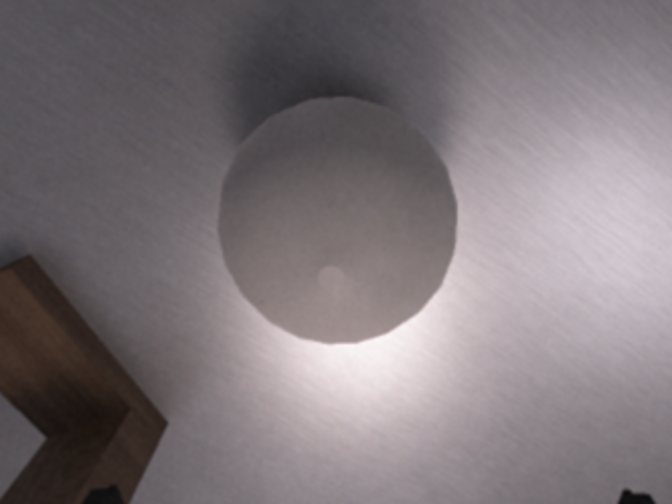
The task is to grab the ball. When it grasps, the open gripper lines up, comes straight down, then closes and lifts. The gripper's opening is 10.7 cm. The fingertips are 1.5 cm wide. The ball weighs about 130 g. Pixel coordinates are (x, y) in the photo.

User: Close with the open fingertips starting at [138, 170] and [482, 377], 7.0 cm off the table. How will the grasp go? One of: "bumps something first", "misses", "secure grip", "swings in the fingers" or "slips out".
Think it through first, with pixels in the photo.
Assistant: Way in: clear.
The fingers overlap it by 0.4 cm from their tips.
They meet a corner or a slope.
That's too steep for friction to hold.
Answer: slips out
